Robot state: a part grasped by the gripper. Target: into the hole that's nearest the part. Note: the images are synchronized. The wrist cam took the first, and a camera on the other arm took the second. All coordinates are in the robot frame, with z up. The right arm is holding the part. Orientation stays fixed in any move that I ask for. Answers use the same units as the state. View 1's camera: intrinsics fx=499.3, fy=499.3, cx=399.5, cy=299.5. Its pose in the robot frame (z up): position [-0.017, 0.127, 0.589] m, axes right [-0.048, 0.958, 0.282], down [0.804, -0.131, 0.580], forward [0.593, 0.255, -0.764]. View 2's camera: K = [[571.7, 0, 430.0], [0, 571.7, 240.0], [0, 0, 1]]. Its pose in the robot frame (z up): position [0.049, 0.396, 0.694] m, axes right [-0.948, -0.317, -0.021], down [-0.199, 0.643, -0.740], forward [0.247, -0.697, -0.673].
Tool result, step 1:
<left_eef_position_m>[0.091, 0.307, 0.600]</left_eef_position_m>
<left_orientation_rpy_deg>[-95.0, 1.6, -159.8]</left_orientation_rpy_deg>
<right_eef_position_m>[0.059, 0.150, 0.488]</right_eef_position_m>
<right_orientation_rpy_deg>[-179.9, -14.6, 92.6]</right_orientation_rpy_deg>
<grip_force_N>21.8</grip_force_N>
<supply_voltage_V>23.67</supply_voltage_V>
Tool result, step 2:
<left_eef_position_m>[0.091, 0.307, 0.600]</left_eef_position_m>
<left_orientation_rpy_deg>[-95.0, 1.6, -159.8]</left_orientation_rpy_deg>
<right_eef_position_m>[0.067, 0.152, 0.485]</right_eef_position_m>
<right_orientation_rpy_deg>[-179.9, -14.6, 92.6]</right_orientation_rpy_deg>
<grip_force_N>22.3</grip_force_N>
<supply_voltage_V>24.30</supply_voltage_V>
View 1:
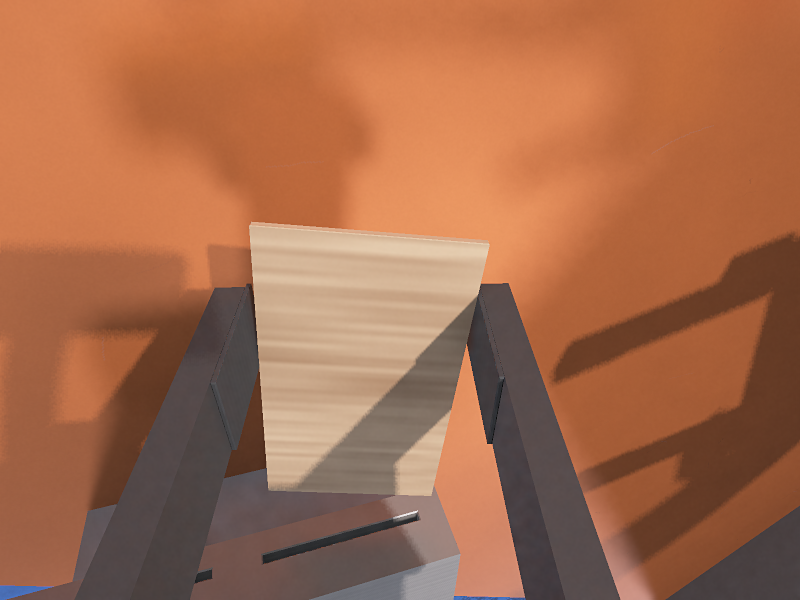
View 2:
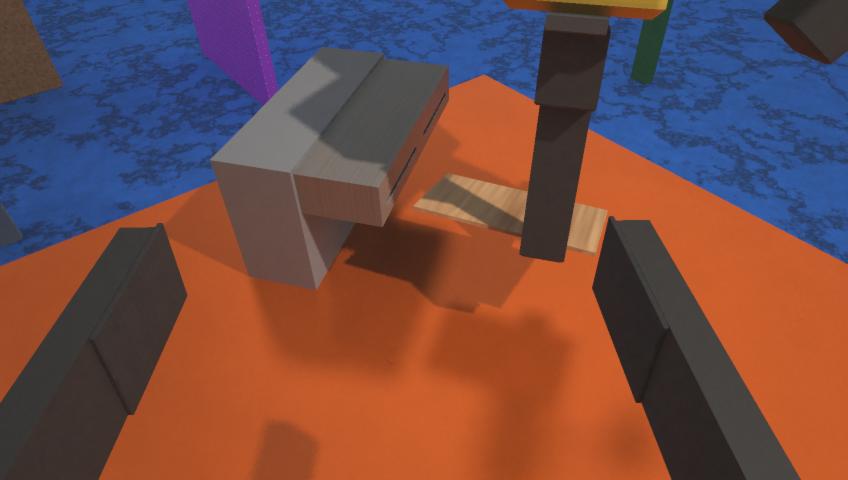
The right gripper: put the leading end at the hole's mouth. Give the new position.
[0.086, 0.148, 0.490]
